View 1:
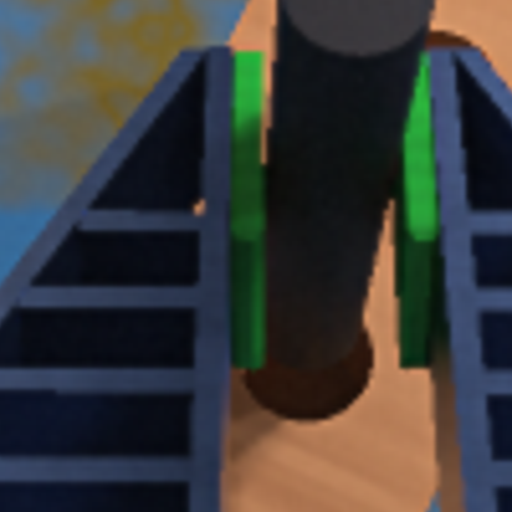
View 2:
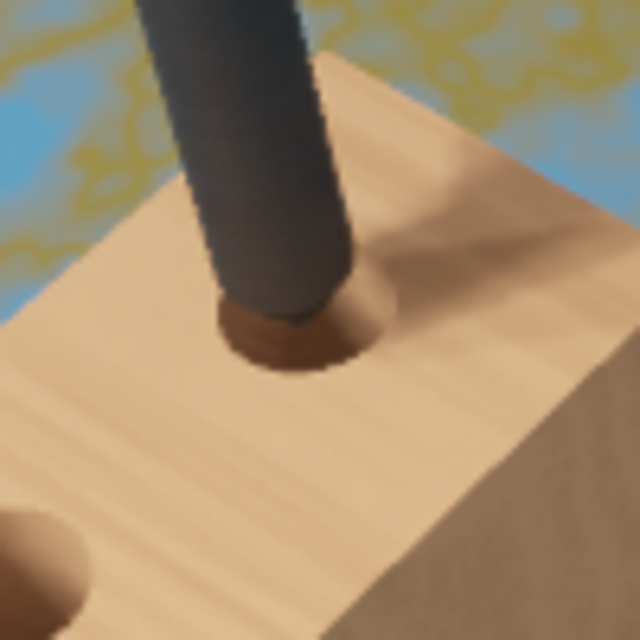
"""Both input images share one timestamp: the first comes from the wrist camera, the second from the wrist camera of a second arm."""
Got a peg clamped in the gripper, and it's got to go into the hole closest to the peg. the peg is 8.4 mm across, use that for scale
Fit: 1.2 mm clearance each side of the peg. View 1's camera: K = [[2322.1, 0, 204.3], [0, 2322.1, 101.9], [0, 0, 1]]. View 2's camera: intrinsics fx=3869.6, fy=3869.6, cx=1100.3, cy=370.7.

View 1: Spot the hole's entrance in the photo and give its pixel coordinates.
(305, 355)
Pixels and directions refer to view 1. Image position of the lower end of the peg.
(304, 336)
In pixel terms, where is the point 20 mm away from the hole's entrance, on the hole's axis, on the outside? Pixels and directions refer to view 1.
(317, 282)
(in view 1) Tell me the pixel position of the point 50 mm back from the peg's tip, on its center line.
(339, 109)
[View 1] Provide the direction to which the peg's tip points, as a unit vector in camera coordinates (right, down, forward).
[0.00, 0.37, 0.93]
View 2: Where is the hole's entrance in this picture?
(307, 303)
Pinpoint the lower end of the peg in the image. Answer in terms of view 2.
(299, 314)
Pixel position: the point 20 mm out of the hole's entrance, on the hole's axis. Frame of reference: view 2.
(247, 75)
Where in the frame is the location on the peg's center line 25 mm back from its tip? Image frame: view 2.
(222, 23)
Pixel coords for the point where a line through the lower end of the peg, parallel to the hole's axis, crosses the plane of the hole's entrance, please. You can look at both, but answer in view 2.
(301, 322)
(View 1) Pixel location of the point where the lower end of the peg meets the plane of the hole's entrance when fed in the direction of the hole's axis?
(304, 338)
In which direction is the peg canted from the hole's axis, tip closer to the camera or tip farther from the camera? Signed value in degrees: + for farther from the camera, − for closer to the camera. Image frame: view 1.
0
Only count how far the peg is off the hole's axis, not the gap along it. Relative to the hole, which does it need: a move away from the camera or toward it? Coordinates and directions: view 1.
toward
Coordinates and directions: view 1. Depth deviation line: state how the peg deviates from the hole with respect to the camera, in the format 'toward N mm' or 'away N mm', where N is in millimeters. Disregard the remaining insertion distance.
away 1 mm
